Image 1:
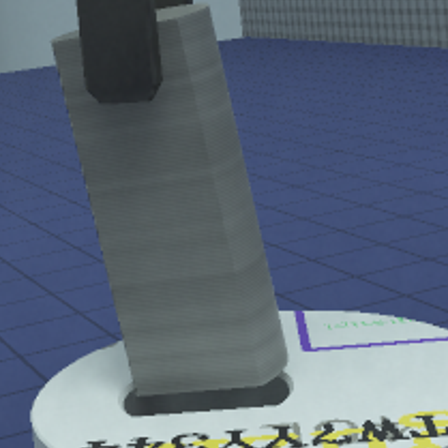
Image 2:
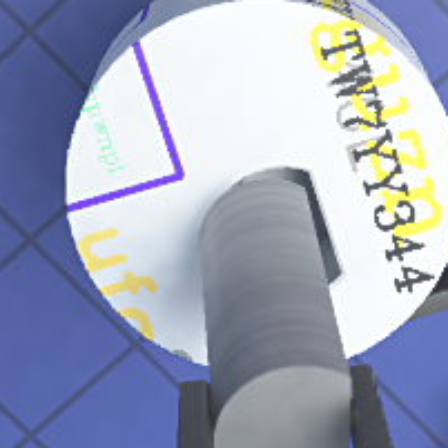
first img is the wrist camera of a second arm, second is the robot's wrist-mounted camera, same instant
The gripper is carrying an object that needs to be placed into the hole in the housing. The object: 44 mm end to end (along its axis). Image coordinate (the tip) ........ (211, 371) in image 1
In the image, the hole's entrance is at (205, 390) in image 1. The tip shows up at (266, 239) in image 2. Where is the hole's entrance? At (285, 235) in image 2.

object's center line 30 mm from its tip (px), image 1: (155, 134)
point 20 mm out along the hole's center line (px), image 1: (189, 227)
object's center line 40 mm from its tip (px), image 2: (297, 419)
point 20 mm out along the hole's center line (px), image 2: (290, 299)
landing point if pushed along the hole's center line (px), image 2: (266, 235)
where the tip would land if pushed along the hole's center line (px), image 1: (212, 382)
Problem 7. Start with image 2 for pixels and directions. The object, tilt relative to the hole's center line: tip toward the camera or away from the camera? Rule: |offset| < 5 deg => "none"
toward
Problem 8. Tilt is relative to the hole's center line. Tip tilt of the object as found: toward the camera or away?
As found, the tip is tilted 6.4° toward the camera.
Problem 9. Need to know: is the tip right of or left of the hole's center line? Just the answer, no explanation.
left
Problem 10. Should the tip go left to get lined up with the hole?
no
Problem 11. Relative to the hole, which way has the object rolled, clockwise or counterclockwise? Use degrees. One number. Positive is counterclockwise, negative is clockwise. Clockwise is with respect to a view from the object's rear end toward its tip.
-16.8
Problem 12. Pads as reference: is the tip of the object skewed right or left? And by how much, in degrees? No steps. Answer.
left, 1.4 deg
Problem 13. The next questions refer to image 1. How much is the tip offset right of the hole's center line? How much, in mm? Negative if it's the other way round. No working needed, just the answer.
+0.9
